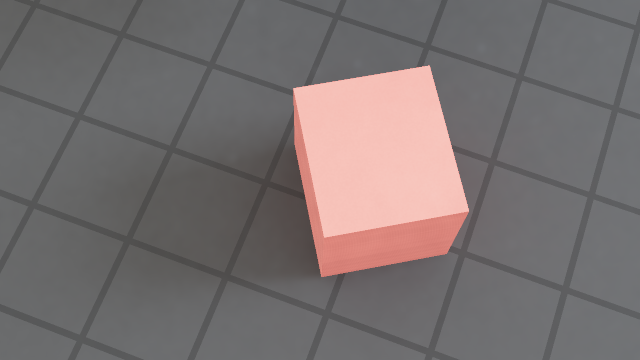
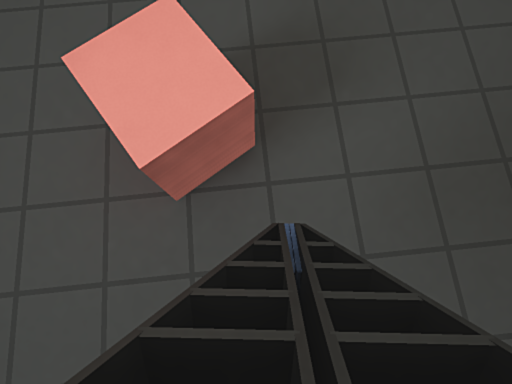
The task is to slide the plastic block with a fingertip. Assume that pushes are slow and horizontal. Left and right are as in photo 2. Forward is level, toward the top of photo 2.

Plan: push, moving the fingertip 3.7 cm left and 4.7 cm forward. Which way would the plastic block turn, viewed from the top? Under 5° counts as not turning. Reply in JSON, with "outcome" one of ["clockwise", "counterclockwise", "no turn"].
{"outcome": "no turn"}

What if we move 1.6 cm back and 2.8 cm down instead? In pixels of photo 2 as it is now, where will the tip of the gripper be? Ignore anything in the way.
(282, 288)

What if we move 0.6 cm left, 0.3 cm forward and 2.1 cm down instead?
(266, 238)
